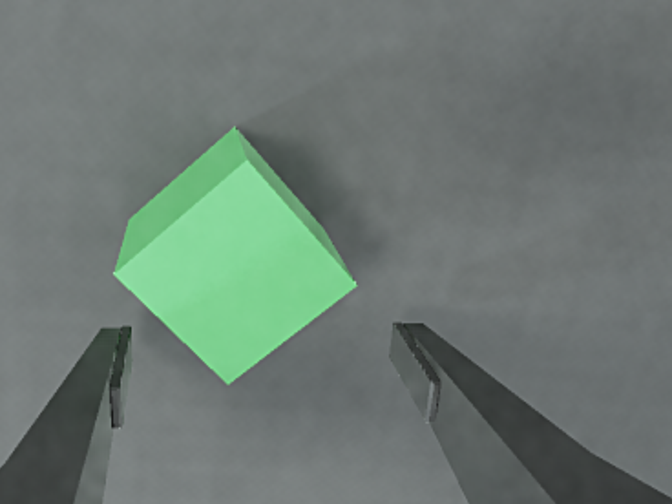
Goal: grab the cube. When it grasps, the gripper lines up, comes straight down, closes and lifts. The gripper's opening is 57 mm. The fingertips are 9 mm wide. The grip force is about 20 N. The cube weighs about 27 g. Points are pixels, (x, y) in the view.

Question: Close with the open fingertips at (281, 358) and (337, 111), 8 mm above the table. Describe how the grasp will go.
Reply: It slips out as the fingers close.
